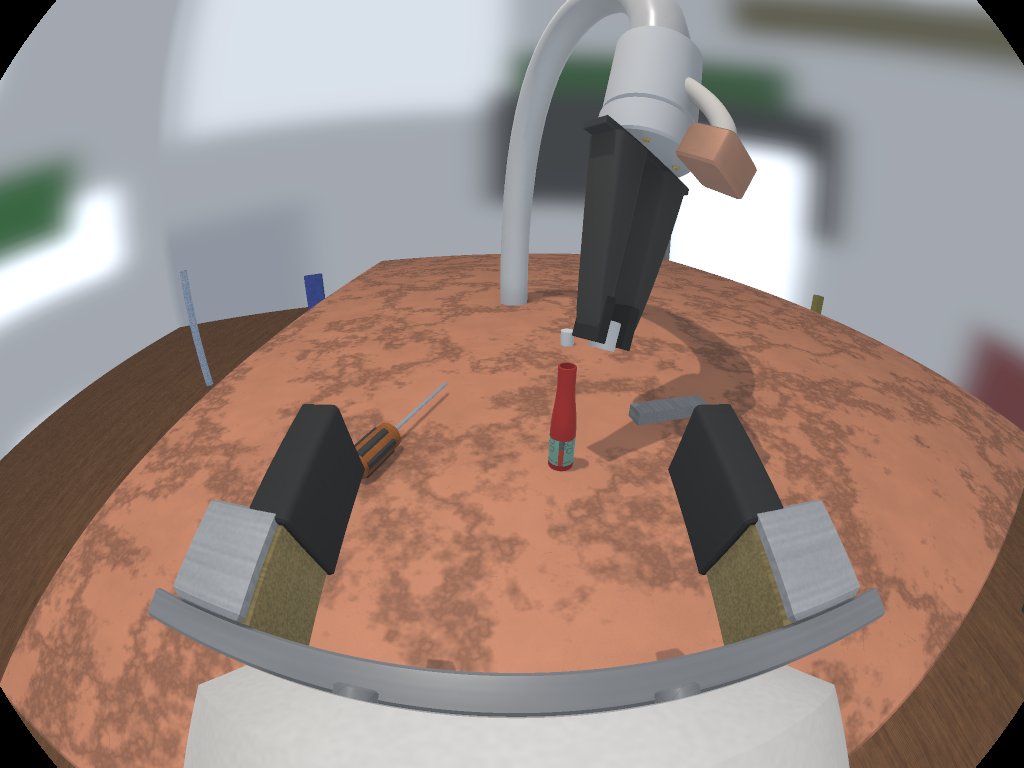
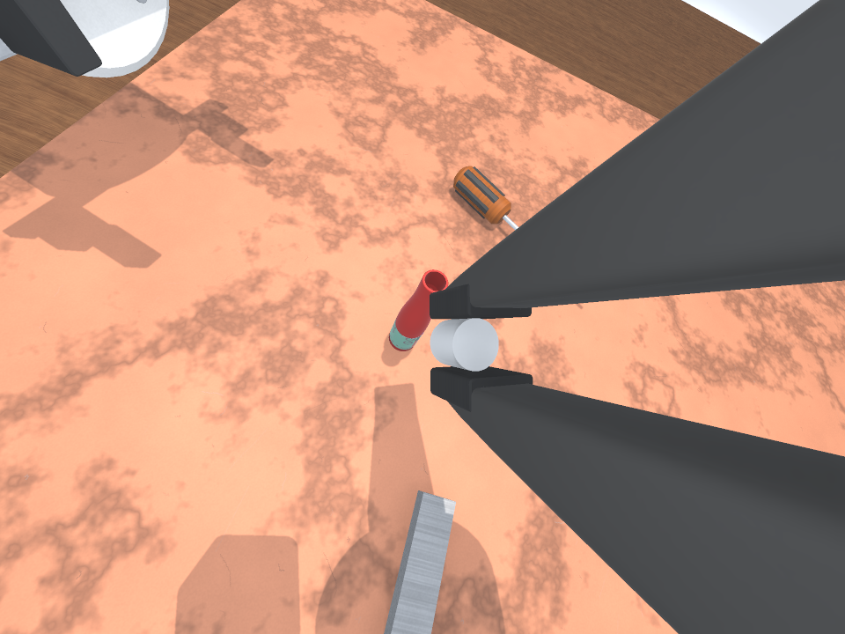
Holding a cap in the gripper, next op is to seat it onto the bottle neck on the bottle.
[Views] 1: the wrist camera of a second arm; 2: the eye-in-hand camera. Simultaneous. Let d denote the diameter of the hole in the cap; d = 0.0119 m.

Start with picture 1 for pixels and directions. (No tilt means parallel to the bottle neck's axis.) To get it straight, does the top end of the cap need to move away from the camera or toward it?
Toward

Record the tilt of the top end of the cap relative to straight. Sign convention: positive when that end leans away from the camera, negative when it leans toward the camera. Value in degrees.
19°

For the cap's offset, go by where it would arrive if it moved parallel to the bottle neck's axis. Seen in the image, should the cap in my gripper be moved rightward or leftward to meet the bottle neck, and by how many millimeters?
Leftward, 18.5 mm

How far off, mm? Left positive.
-18.5 mm

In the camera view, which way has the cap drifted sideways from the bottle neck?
To the right

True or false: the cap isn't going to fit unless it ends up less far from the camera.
True

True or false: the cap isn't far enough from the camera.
False

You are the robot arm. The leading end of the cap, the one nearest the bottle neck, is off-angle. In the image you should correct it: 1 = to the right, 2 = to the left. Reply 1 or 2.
1
